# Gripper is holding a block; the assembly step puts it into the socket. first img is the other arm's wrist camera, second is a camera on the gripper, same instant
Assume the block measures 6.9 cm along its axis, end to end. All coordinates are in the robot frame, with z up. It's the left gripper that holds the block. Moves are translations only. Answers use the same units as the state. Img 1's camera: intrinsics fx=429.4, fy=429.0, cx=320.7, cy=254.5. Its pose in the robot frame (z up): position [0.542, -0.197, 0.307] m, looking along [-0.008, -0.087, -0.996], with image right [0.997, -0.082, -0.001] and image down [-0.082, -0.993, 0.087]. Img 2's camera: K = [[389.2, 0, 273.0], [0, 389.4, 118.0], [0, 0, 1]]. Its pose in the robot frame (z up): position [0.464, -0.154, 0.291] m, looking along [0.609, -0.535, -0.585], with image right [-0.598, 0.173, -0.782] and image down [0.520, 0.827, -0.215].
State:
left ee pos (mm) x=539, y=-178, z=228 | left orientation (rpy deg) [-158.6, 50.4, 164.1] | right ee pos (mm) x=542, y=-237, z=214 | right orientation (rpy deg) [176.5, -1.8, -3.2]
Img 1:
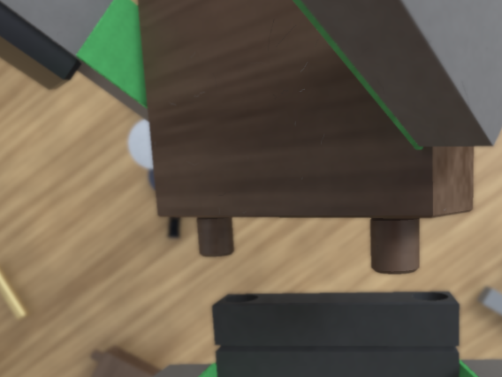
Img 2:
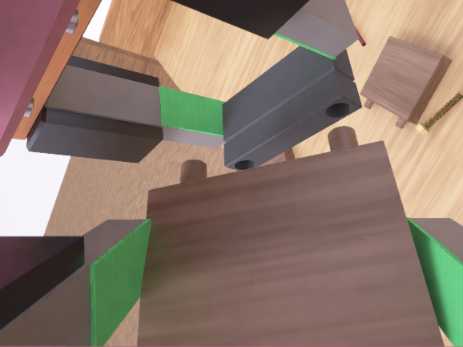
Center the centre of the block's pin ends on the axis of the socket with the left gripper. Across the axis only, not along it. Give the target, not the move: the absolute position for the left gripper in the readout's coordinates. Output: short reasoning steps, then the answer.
Now at x=539, y=-178, z=228
Move by x=8, y=1, z=-16
x: 539 + 8 = 547
y: -178 + 1 = -177
z: 228 - 16 = 212
Answer: x=547, y=-177, z=212
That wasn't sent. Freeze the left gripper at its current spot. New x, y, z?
x=539, y=-178, z=228
